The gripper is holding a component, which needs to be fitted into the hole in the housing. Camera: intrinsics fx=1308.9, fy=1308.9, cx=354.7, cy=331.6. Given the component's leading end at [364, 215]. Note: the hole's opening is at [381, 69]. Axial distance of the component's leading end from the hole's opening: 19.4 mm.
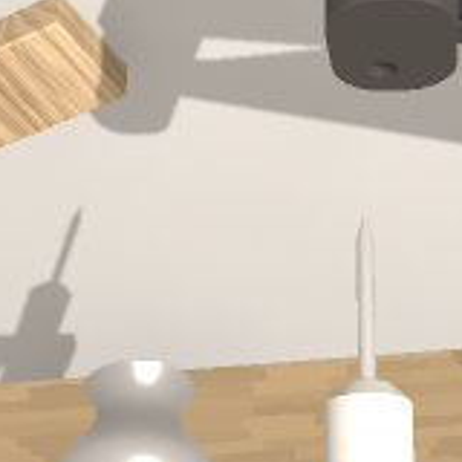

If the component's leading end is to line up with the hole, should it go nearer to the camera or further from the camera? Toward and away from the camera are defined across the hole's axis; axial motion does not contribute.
Further

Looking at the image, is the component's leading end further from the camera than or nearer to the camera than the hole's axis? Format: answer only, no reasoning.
Nearer

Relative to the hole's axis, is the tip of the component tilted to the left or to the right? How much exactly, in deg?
0 degrees
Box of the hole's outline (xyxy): [365, 61, 398, 77]
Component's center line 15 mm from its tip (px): [366, 343]
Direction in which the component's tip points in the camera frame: [-0.01, -0.96, 0.29]
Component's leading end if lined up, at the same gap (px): [384, 223]
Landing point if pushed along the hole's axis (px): [362, 59]
